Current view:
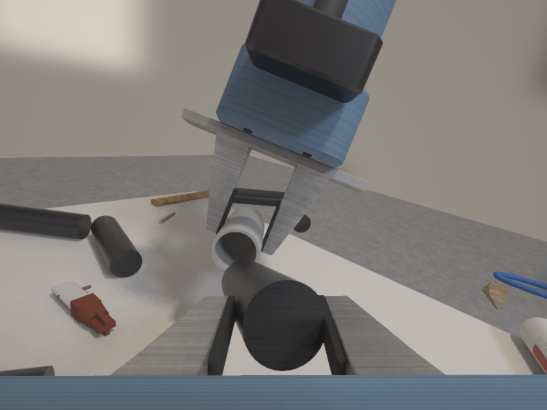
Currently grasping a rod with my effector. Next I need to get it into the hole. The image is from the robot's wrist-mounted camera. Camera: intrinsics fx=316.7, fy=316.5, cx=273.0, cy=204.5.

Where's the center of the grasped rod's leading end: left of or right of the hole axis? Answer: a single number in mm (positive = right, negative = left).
9
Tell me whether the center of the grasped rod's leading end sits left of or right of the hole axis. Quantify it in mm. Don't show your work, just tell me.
Right, 9 mm
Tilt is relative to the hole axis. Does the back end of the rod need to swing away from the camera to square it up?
Yes
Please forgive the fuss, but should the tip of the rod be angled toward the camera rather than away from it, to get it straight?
Yes
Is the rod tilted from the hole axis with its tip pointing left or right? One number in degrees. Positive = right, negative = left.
-8.6
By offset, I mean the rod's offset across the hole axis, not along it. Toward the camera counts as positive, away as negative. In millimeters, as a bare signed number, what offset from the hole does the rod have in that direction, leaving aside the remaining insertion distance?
-6
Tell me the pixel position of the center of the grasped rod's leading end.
(245, 282)
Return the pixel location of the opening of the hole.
(235, 252)
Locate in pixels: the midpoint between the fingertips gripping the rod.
(276, 307)
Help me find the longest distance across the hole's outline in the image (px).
42 px
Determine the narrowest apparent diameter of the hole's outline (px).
40 px
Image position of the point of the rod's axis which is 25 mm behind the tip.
(254, 292)
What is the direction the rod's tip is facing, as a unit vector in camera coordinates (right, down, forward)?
[-0.23, 0.09, 0.97]
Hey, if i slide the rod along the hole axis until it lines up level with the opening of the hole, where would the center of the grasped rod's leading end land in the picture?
(248, 267)
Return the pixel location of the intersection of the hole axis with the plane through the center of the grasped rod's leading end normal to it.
(230, 265)
